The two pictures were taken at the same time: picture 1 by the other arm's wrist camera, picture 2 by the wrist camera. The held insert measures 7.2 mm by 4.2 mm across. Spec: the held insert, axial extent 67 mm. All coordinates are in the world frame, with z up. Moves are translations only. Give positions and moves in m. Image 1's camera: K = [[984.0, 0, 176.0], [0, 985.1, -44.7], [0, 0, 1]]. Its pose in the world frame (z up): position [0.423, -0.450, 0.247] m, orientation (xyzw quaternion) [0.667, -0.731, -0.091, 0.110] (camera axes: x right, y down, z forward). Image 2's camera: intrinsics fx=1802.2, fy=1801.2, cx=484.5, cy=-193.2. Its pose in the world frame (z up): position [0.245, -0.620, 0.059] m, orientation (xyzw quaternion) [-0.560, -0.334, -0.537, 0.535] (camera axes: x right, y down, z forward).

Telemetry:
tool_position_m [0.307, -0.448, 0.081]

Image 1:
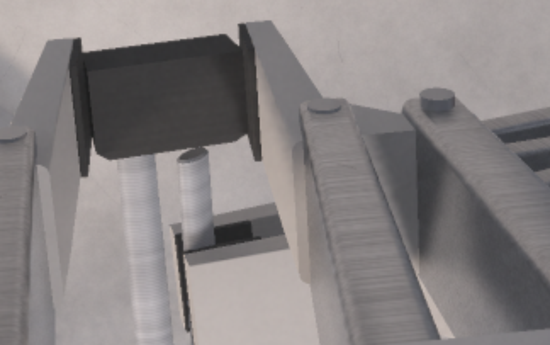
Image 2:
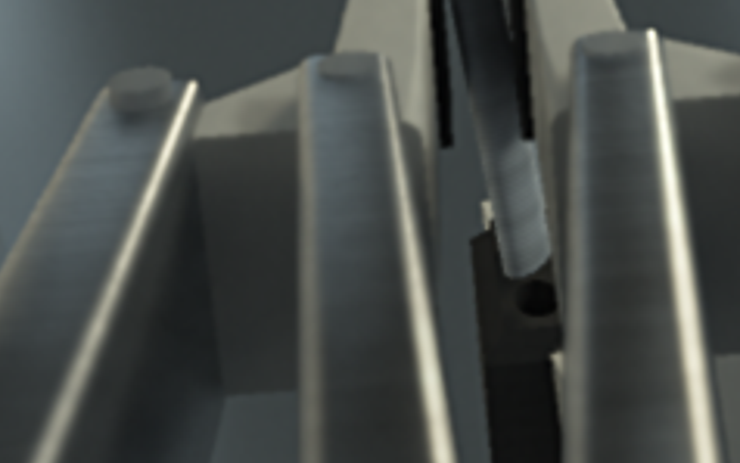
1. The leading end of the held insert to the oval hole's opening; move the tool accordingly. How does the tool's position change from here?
[0.003, -0.001, 0.000]

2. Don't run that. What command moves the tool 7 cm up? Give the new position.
[0.307, -0.448, 0.151]
